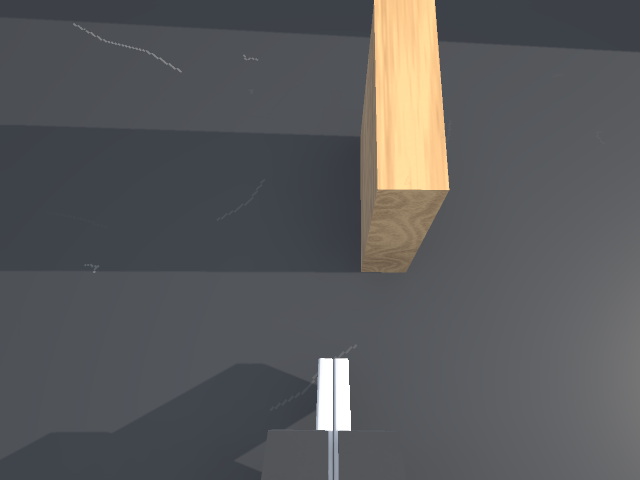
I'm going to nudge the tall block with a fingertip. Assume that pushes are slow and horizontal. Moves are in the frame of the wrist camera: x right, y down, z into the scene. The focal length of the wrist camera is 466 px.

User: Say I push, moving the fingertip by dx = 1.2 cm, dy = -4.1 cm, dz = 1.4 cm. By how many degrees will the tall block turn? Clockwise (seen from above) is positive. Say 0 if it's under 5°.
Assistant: 0

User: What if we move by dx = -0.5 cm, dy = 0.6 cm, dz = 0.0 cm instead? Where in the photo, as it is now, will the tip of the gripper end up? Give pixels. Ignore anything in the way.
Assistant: (316, 398)

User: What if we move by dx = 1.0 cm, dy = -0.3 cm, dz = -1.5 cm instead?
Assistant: (375, 382)
